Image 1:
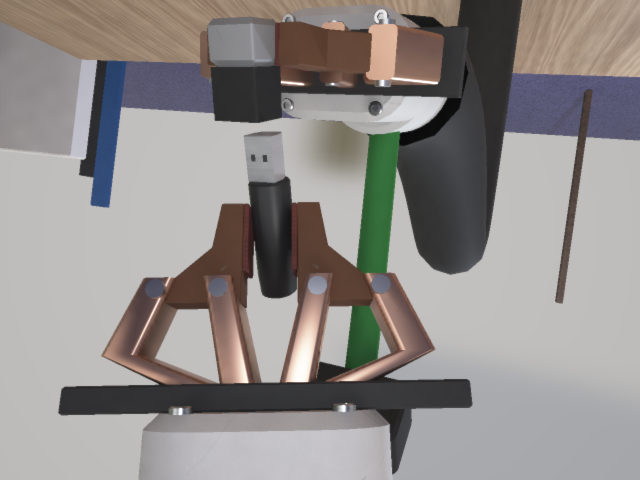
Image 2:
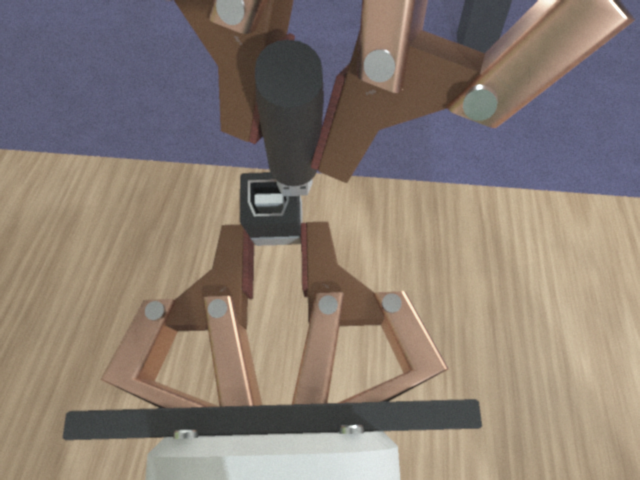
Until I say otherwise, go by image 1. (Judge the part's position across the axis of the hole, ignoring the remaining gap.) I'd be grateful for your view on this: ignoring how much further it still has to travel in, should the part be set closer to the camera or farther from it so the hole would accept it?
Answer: farther
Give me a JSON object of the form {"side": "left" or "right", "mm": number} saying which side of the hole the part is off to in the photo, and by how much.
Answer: {"side": "right", "mm": 3.8}
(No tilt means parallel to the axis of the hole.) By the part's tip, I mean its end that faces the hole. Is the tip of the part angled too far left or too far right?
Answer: Too far left
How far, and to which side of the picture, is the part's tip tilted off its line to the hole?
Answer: 3° to the left
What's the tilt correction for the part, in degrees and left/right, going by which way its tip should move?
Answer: 3° right
